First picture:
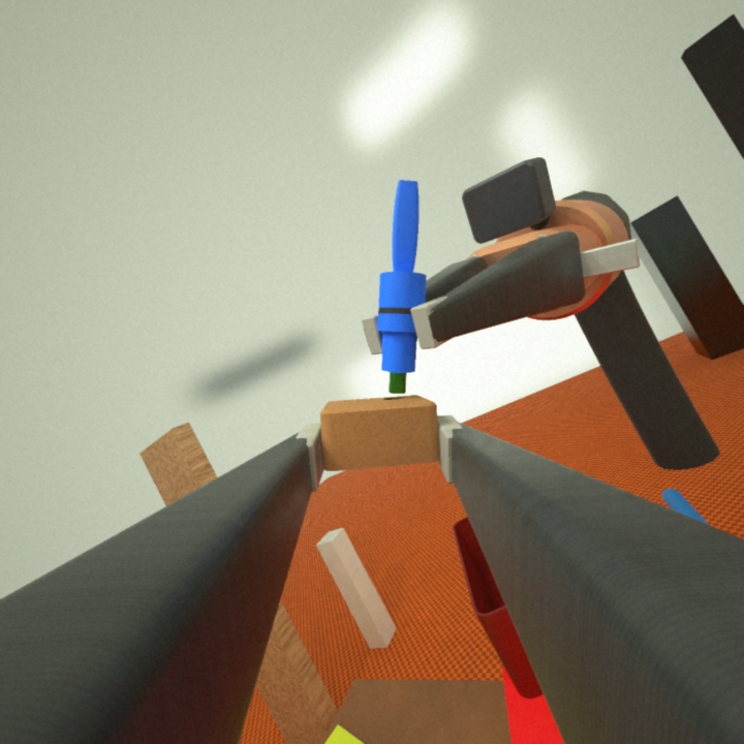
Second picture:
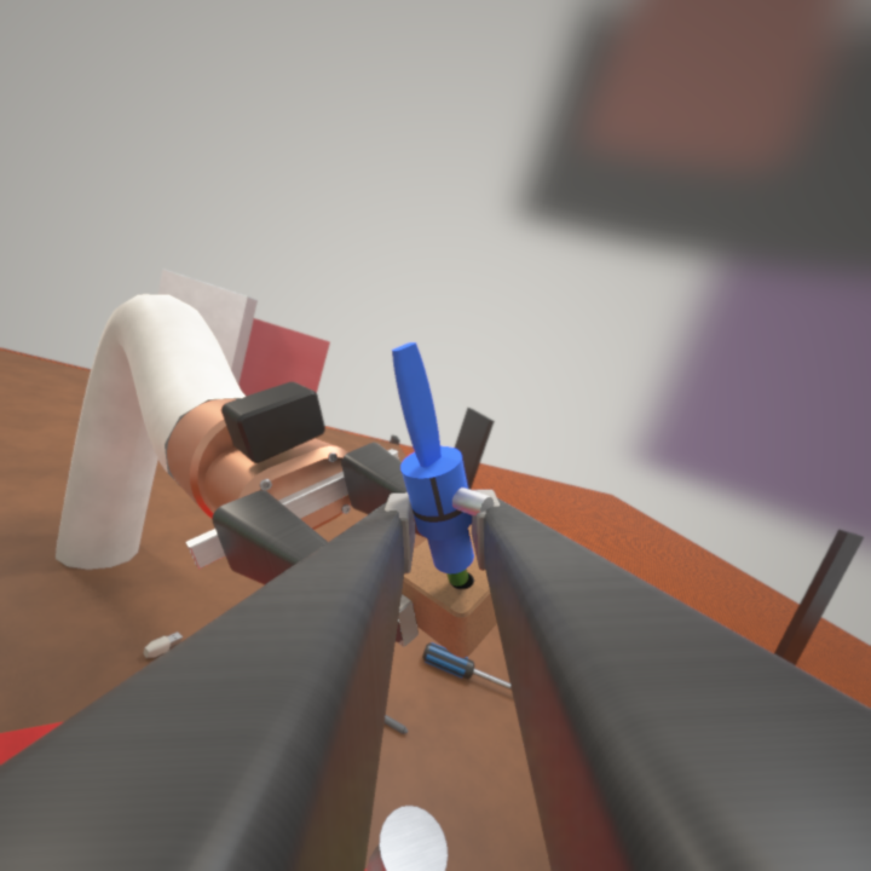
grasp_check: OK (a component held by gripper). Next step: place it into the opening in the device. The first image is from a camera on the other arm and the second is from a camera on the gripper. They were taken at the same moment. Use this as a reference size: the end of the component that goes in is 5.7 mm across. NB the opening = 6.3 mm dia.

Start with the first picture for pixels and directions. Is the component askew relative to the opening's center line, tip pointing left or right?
Left

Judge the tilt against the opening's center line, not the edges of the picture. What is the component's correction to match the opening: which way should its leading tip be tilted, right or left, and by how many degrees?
Right, 7 degrees

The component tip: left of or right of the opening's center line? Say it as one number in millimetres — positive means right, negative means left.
1.4

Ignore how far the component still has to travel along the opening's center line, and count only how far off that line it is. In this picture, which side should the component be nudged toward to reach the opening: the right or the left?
It should be nudged toward the left.

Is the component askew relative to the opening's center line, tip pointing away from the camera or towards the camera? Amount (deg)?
Away, 6°
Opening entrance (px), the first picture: (393, 398)
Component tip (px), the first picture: (397, 392)
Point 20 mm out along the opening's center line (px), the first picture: (389, 337)
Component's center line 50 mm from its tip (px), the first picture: (405, 232)
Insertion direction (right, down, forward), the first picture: [0.07, 1.00, 0.01]
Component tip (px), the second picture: (458, 578)
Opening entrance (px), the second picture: (462, 580)
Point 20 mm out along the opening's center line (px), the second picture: (461, 521)
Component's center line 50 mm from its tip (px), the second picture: (419, 411)
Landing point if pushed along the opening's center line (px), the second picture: (458, 582)
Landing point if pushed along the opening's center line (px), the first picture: (397, 398)
